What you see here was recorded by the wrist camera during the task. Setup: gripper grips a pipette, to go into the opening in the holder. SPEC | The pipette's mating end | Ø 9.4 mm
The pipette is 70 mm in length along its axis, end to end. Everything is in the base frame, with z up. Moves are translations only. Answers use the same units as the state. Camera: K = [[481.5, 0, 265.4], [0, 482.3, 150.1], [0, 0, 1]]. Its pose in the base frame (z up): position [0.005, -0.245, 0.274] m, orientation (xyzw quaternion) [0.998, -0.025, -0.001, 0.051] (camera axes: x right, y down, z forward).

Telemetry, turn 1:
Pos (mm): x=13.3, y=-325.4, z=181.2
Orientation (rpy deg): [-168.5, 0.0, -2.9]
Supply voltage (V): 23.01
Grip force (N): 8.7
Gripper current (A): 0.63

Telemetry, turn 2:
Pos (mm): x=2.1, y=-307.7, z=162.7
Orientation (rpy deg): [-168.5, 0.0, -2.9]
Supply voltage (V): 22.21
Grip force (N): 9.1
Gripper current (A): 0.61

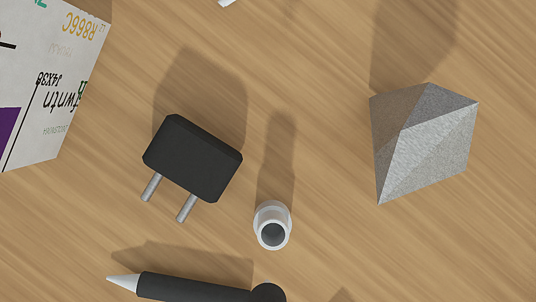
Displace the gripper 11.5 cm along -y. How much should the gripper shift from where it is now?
x=0.0, y=-115.0, z=0.0
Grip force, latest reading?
9.1 N
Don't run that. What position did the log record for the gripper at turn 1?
x=13.3, y=-325.4, z=181.2
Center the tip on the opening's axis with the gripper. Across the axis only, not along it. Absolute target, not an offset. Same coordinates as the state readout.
x=5.1, y=-300.4, z=162.7
